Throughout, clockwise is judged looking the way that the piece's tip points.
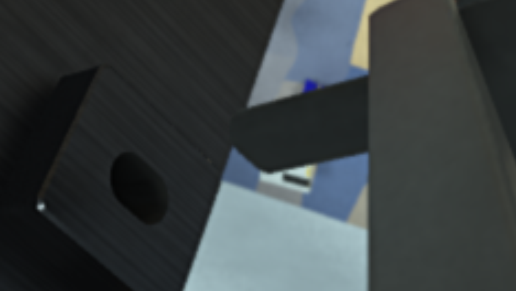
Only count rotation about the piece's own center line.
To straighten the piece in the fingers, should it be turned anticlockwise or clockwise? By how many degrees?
clockwise, 2°
